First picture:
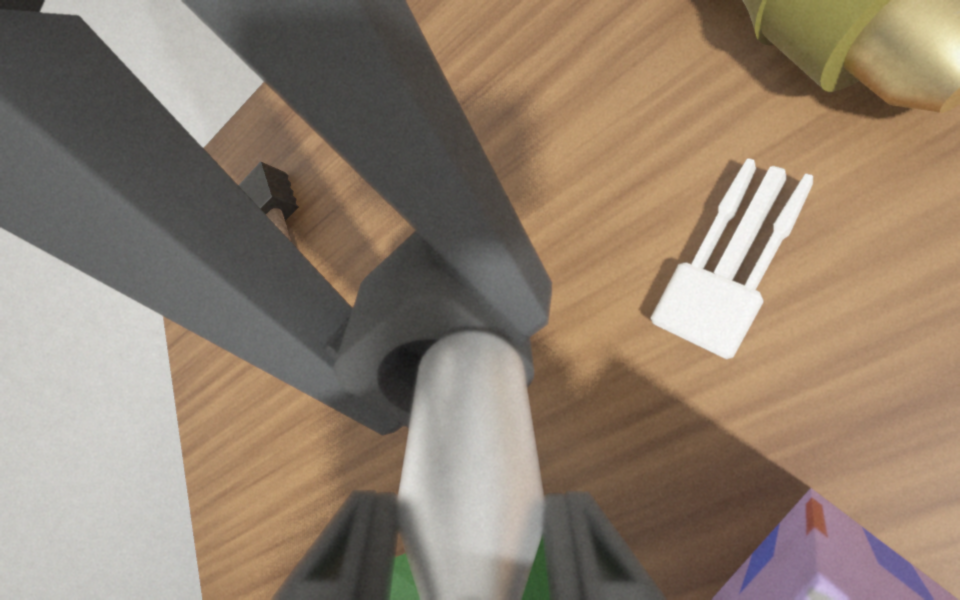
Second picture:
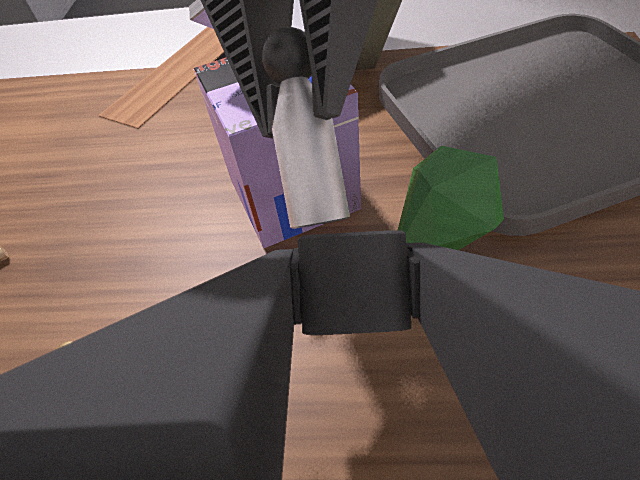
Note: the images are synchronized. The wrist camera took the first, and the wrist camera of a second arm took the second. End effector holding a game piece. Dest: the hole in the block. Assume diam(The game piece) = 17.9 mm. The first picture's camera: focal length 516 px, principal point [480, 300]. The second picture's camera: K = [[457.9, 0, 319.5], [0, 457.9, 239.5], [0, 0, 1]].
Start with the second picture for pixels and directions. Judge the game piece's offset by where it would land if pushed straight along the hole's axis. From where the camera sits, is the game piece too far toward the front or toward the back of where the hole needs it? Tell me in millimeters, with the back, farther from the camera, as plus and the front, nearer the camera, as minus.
+1 mm
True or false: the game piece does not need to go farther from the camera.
True
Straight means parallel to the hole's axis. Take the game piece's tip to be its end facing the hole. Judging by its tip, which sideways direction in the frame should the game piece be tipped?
Left
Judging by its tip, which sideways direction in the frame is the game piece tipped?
Right
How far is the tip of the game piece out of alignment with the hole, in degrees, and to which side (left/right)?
7.1 degrees, right
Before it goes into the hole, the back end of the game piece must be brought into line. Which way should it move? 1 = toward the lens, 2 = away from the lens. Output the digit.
2
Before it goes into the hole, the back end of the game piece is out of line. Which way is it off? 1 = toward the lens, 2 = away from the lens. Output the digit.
1
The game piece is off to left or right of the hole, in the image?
Left
